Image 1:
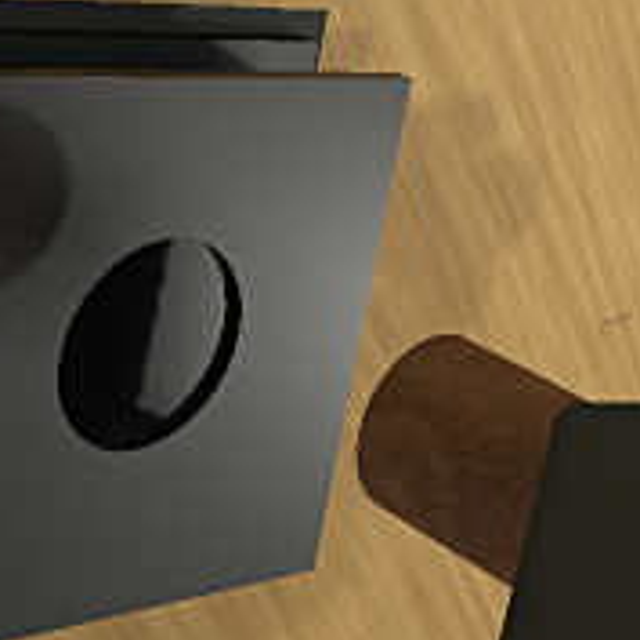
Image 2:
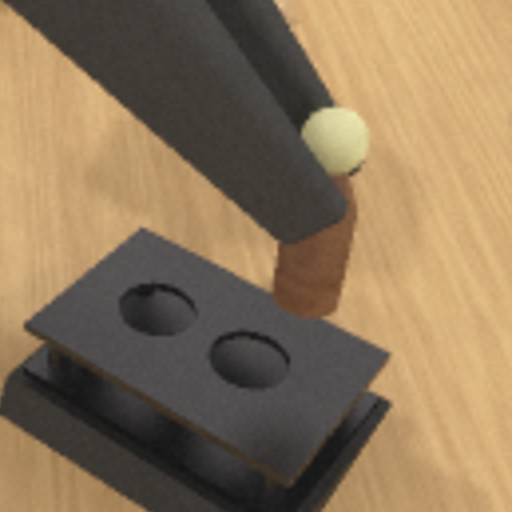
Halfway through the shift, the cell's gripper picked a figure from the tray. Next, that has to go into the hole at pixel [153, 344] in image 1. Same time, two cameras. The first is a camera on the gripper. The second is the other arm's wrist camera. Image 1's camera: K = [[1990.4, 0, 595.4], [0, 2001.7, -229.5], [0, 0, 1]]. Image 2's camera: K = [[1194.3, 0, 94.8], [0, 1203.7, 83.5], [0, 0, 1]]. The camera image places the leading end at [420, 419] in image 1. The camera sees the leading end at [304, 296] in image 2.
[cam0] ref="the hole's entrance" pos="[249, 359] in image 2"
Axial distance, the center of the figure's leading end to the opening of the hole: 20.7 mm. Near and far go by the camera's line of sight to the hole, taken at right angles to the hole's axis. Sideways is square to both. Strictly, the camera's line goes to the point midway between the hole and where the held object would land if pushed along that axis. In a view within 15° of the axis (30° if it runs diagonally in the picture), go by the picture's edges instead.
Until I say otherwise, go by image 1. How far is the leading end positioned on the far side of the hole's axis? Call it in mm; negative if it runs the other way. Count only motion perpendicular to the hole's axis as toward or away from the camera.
7.2
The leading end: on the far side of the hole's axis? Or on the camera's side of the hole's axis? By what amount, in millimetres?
far side, 7.2 mm
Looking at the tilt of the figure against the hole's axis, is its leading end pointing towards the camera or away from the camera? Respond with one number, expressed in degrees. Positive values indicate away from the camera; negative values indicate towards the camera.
0
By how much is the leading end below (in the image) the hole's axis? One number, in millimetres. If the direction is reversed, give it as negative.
-4.9
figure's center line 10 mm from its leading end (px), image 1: [518, 474]
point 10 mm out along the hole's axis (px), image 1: [232, 393]
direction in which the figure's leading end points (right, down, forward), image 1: [-0.73, -0.16, 0.67]
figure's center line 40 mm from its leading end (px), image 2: [338, 119]
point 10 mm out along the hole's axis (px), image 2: [255, 322]
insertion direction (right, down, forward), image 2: [-0.05, 0.85, 0.52]
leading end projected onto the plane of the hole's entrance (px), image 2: [289, 376]
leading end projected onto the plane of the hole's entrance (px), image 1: [245, 320]
